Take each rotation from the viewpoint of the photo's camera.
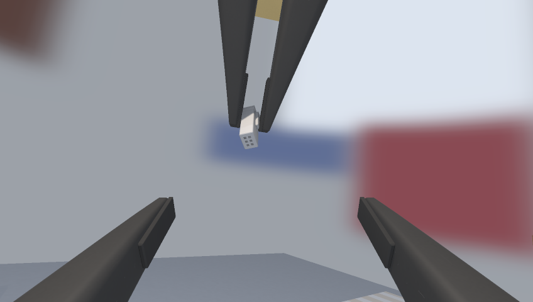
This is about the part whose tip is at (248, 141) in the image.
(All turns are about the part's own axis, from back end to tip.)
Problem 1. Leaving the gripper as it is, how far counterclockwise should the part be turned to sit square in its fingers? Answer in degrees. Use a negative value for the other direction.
-25
